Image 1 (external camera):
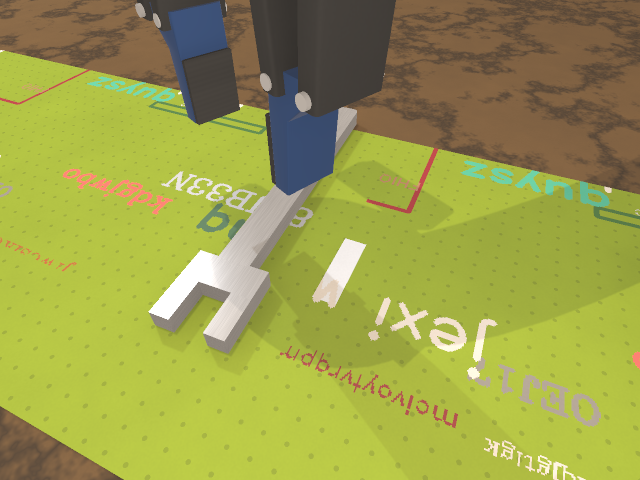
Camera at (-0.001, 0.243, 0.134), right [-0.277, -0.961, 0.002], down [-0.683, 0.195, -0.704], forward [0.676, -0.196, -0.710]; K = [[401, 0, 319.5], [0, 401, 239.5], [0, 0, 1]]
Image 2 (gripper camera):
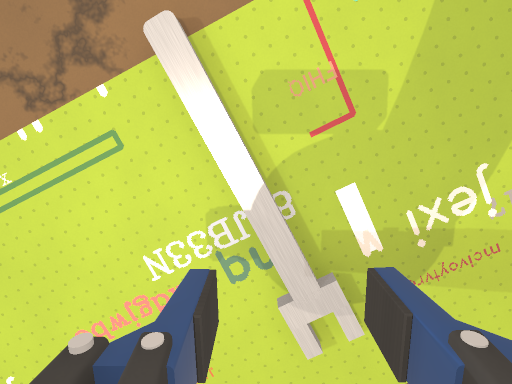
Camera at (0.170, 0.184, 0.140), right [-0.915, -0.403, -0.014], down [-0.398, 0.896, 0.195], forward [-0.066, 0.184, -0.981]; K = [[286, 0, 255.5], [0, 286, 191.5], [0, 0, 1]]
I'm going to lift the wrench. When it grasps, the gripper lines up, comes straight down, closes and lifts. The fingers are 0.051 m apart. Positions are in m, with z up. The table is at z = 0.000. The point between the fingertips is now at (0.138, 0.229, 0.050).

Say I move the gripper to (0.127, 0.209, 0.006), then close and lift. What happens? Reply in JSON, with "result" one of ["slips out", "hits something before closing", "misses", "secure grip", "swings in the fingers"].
{"result": "hits something before closing"}
